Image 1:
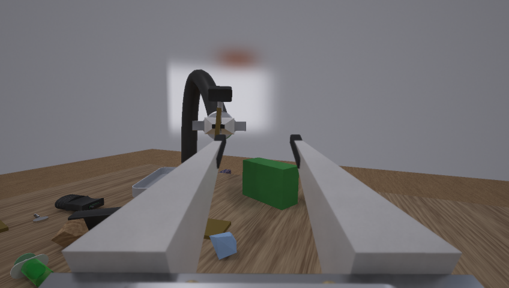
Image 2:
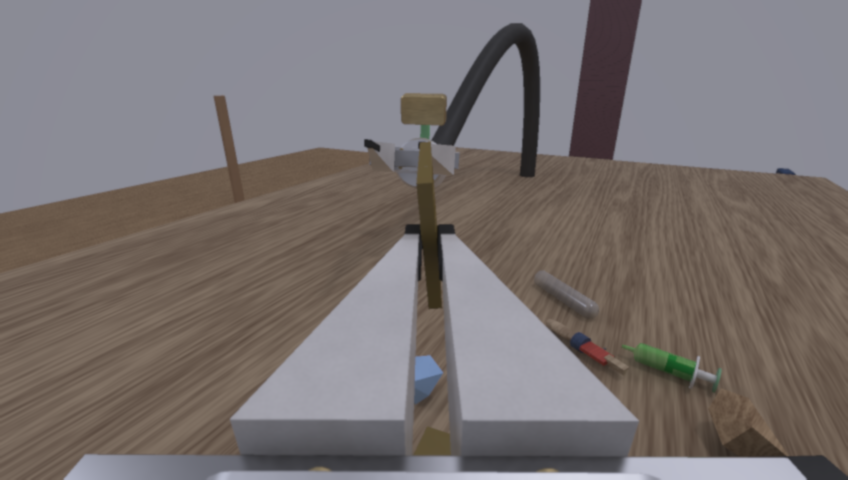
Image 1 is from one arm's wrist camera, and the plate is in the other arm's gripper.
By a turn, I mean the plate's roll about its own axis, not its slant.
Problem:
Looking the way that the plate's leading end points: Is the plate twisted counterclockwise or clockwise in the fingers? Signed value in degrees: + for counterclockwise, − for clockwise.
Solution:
4.7
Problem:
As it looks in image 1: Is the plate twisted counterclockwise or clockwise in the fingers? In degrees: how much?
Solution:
4.7° clockwise
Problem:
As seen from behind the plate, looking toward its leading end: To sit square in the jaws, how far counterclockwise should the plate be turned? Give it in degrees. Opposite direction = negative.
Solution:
-4.7
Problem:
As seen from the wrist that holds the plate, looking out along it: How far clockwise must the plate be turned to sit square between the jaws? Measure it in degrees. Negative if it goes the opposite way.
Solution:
4.7
